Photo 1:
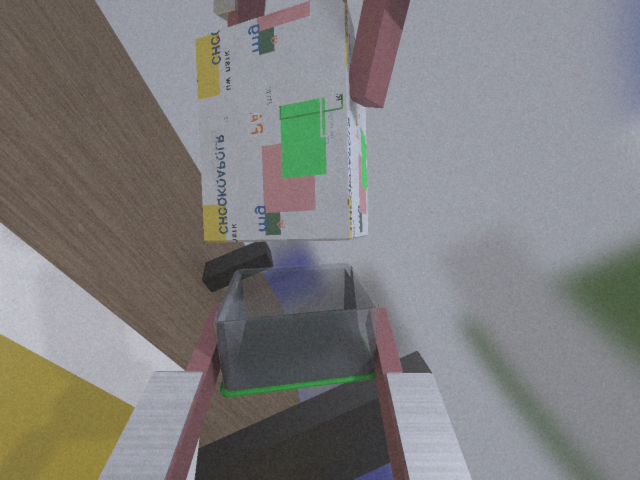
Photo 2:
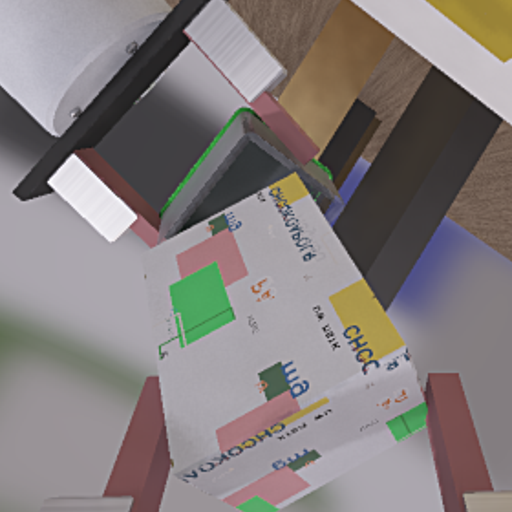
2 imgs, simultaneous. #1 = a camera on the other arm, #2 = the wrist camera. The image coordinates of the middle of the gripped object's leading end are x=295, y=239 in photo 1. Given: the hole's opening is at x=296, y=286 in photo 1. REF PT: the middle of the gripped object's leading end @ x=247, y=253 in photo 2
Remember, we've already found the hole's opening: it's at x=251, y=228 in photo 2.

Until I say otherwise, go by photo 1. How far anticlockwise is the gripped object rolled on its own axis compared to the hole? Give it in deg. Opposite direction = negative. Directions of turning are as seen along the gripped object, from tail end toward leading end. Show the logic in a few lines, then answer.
Across its leading end, its midline runs from x=240, y=240 to x=358, y=238
Matched to the hole, that would run from x=228, y=241 to x=357, y=237
So it's rolled about 26° clockwise
=> -26
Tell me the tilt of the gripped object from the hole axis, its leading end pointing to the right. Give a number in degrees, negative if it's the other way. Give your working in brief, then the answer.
Leading end at x=295, y=239
50 mm back along its center line: x=291, y=121
If it were straight, that would be at x=290, y=111
The difference has a component of 1.1 px to the right
At about 2.51 px/mm, that's 1.1 / 2.51 = 0.4 mm
Its tail end leans asin(0.4 / 50) = 0° that way
=> 0
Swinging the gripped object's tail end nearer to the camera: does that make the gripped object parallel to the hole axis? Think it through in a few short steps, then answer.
If it were straight, the gripped object would be seen about 74° from end-on
It's seen about 88° from end-on
Its tail end leans 88 - 74 = 14° further from the camera, so its leading end points nearer to the camera
=> Yes
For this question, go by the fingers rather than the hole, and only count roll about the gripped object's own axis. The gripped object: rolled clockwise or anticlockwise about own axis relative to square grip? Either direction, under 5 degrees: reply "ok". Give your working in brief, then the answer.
Across its leading end, its midline runs from x=240, y=240 to x=358, y=238
Square in the fingers, that would run from x=254, y=239 to x=350, y=239
So it's rolled about 19° anticlockwise
=> Anticlockwise
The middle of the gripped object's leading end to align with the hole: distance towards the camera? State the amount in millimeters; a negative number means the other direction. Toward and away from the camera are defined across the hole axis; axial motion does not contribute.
-4.2
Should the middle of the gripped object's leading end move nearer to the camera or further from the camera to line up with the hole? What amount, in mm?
Further, 4.2 mm
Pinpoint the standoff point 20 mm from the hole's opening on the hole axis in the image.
x=294, y=245
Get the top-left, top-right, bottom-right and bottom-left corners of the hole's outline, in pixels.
x=241, y=271, x=344, y=264, x=370, y=305, x=223, y=318
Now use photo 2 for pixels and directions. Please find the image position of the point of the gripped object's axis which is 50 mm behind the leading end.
x=290, y=361
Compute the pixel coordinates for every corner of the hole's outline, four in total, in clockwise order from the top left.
x=250, y=141, x=337, y=206, x=252, y=300, x=163, y=251
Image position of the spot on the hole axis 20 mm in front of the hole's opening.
x=255, y=253
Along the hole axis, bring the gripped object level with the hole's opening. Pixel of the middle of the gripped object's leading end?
x=243, y=223
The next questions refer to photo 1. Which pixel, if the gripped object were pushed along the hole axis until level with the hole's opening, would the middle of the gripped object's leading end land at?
x=297, y=290
